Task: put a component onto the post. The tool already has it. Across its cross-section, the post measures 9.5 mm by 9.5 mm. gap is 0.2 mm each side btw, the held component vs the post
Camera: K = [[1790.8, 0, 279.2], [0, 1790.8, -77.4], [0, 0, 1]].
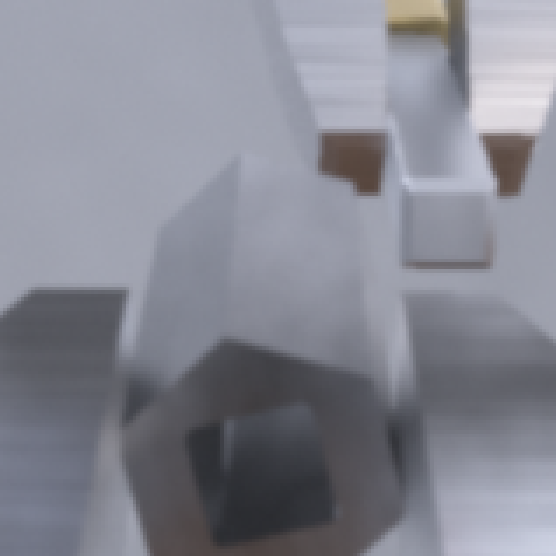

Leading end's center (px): x=269, y=257
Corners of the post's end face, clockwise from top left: x=410, y=189, x=489, y=190, x=487, y=265, x=408, y=264
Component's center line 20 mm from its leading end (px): x=266, y=339
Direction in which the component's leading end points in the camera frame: [0.01, -0.18, 0.98]
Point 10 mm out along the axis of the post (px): x=458, y=264

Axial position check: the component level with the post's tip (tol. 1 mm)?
Yes
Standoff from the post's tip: 0.4 mm
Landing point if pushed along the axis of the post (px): x=269, y=256
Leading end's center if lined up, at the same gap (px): x=449, y=229

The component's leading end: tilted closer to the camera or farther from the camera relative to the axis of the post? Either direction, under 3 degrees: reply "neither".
neither

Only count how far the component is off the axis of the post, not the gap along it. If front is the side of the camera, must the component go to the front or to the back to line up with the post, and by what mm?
To the front, 0.8 mm.

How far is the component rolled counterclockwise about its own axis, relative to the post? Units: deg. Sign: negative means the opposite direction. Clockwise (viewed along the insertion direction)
15
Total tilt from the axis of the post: 0 degrees
